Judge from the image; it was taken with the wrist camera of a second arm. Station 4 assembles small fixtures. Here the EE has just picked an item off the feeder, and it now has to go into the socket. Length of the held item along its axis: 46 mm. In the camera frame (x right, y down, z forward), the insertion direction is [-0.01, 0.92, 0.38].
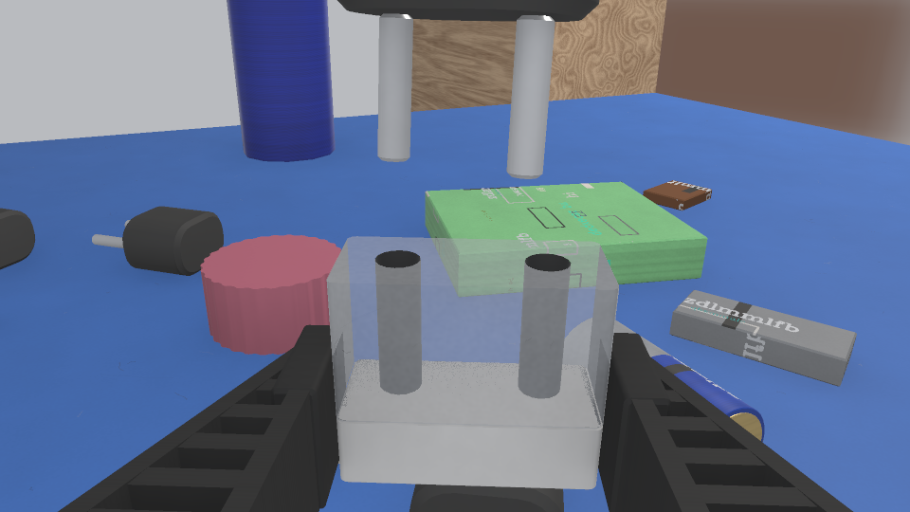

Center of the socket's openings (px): (472, 260)
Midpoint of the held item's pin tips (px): (455, 167)
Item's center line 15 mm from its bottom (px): (461, 45)
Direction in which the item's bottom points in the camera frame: [-0.04, 0.96, 0.28]
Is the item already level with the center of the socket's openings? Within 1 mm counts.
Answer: No
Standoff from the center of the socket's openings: 10 mm
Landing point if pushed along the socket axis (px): (455, 243)
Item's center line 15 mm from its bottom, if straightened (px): (457, 46)
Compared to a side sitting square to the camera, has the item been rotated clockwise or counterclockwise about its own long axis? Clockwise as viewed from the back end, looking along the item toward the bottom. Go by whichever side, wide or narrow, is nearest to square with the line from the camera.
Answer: Clockwise
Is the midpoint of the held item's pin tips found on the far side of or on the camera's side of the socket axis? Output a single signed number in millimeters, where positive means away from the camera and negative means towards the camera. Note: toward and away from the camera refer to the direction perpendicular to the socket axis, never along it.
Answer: 6
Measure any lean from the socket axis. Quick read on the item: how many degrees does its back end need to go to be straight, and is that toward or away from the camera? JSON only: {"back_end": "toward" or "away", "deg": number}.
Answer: {"back_end": "toward", "deg": 6}
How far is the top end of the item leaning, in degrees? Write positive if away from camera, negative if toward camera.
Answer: +6°
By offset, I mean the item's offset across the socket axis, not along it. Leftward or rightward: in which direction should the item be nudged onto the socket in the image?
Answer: Rightward
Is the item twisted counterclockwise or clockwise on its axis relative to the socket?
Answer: Clockwise
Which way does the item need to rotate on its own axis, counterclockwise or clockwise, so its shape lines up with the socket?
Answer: Counterclockwise
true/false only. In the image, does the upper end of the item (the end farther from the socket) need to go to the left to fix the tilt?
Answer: true
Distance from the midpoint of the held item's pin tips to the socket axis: 6 mm
